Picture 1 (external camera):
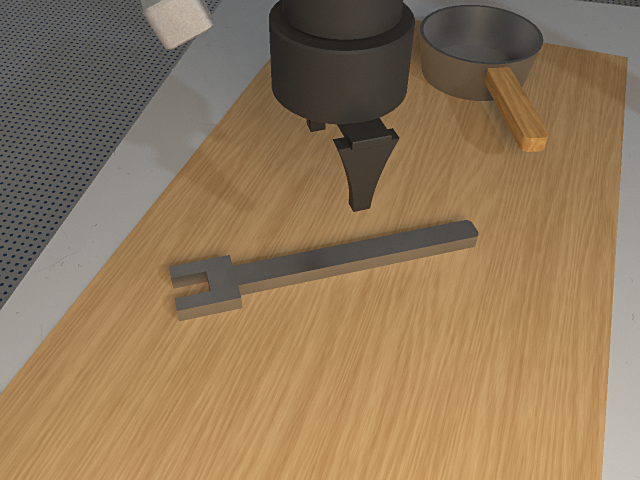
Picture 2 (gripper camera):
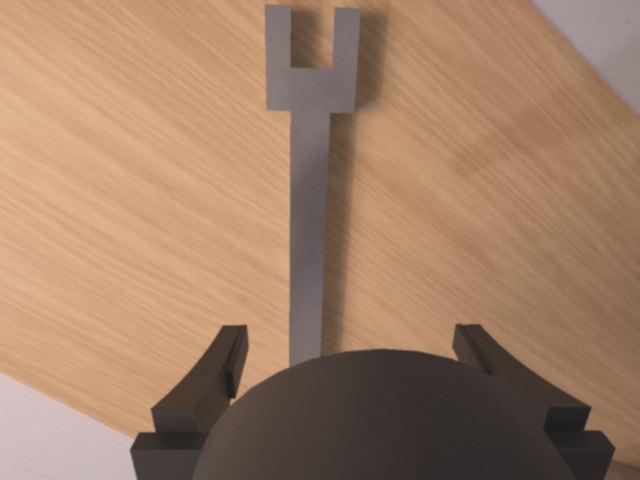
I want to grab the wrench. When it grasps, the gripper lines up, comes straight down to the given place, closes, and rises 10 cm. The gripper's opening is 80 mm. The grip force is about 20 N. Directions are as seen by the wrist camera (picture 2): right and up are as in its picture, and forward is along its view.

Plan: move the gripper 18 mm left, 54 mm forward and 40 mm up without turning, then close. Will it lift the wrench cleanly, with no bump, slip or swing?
No

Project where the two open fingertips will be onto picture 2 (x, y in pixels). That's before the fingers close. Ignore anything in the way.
(233, 235) and (383, 235)

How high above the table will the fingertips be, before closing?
15 mm

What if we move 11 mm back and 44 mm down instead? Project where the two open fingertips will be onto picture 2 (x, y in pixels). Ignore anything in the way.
(242, 465) and (463, 464)

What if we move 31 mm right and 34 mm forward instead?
(327, 318) and (493, 317)

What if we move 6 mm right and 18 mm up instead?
(264, 288) and (469, 288)
